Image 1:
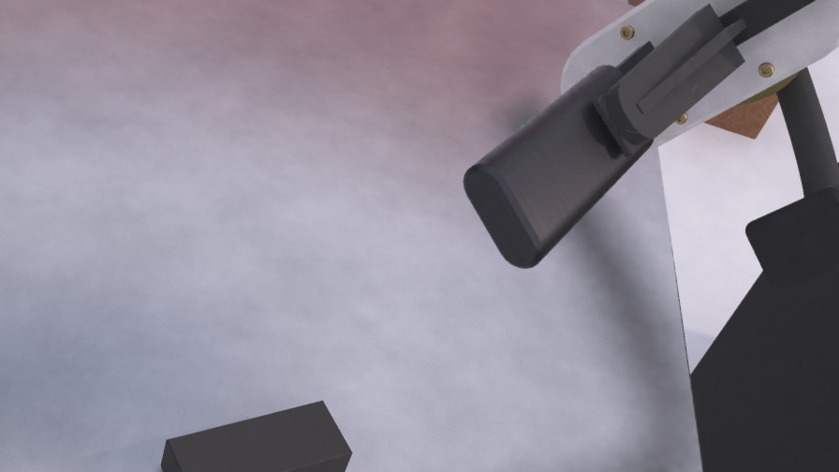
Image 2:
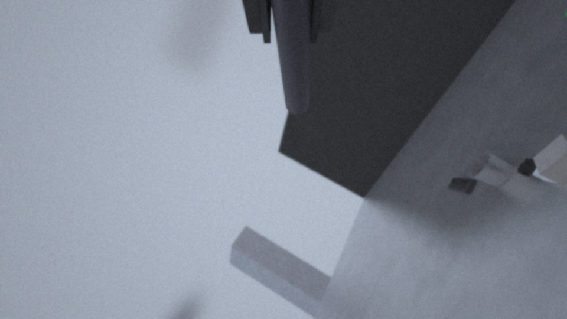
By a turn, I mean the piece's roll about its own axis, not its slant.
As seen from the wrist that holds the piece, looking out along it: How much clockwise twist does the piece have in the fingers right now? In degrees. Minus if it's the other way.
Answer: -4.7
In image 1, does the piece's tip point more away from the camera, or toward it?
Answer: Toward
